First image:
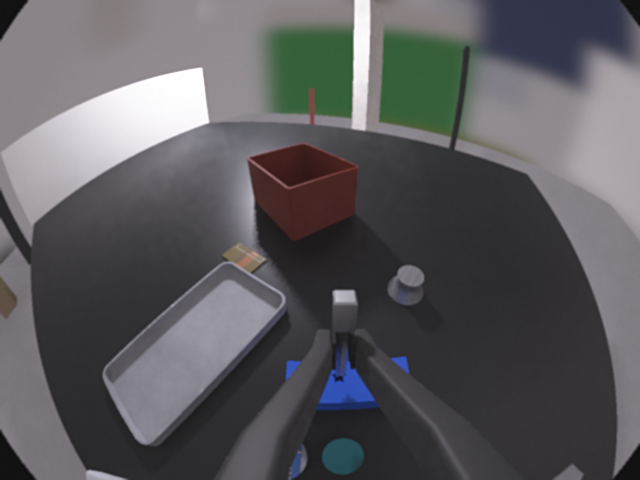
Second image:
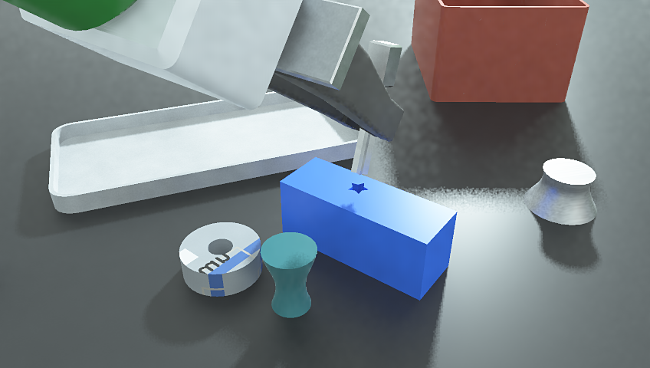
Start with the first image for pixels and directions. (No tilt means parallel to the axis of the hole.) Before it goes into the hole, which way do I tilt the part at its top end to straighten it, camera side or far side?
Camera side
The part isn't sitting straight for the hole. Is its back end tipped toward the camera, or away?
Away
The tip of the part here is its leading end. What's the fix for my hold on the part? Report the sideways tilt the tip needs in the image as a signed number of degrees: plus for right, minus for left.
-3°
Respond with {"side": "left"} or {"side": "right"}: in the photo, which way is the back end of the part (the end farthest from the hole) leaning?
{"side": "left"}
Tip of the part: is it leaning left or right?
Right.
